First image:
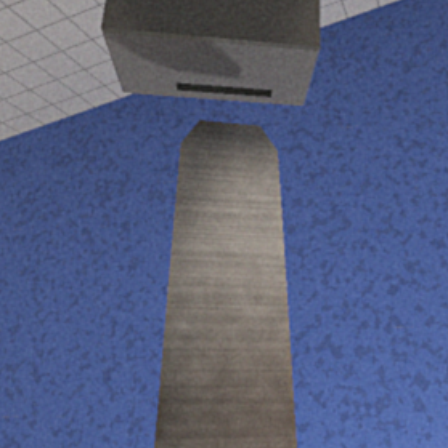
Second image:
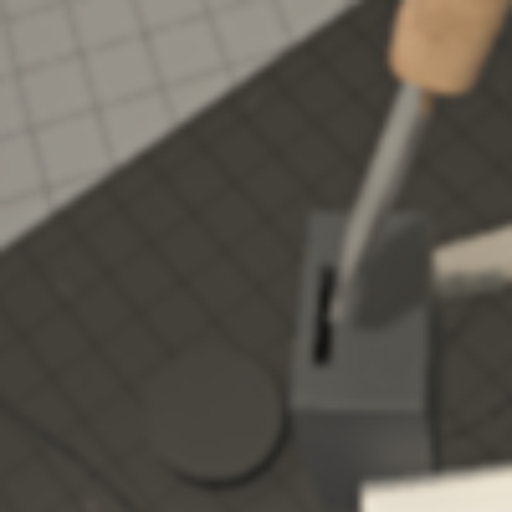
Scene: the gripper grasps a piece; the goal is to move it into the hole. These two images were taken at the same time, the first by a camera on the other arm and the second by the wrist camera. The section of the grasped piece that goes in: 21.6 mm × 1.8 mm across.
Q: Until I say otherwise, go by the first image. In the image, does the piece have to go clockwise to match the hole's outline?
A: No.

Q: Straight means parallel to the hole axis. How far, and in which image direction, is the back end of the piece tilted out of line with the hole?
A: 2° to the right

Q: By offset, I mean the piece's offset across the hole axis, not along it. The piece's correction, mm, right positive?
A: -1.8 mm

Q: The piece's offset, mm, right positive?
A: 1.8 mm

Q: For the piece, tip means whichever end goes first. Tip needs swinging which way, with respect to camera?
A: Toward the camera.

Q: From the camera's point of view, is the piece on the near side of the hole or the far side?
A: The near side.

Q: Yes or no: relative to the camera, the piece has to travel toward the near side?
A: No
